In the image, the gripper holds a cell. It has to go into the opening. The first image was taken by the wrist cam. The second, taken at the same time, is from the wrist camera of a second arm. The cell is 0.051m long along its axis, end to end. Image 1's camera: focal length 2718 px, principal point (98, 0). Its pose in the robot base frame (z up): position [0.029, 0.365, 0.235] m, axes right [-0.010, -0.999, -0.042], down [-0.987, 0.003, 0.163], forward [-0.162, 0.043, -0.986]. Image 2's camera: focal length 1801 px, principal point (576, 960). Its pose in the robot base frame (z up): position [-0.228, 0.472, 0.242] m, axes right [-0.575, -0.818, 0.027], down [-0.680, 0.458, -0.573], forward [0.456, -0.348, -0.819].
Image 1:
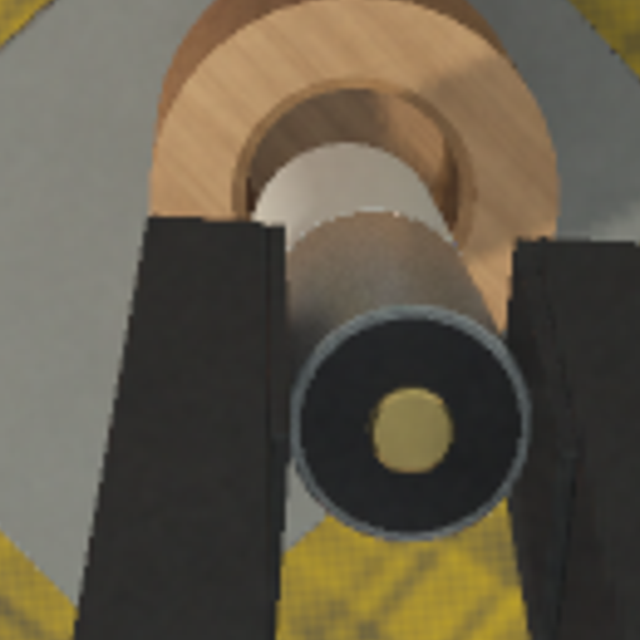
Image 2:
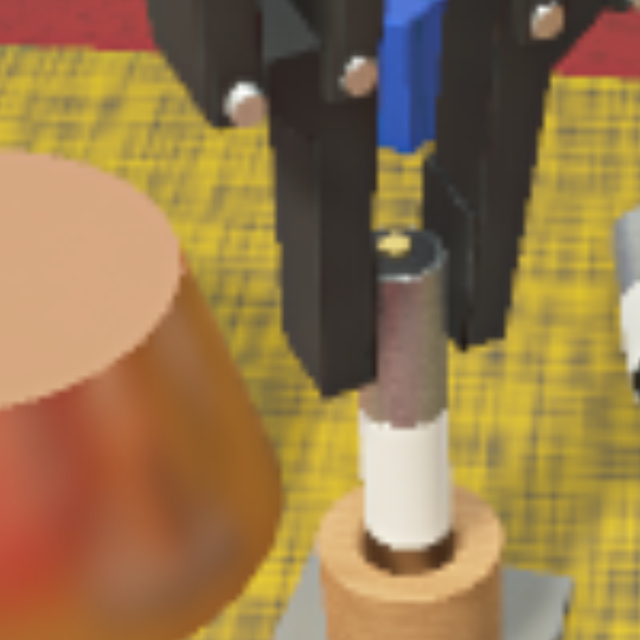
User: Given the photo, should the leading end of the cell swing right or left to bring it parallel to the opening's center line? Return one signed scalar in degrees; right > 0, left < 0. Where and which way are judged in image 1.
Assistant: 2
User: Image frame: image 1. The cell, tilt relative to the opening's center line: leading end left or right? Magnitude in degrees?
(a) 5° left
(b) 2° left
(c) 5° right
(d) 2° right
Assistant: b
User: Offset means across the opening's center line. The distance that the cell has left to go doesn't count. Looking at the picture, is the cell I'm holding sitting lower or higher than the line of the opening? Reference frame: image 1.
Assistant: lower
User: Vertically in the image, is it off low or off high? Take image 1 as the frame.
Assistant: Low
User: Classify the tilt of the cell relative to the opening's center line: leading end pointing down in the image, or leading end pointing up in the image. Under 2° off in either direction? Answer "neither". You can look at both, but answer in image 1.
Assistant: neither
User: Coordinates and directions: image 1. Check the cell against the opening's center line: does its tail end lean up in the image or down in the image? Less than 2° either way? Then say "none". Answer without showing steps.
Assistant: none
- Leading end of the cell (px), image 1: (344, 234)
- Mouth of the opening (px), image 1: (353, 197)
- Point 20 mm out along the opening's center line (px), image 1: (368, 263)
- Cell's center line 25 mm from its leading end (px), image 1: (373, 317)
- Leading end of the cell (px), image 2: (408, 521)
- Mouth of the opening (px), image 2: (409, 537)
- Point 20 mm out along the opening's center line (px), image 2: (403, 444)
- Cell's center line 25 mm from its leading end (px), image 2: (402, 396)
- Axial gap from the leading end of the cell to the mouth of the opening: 5.3 mm
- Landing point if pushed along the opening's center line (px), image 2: (410, 545)
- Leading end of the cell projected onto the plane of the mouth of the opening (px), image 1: (341, 218)
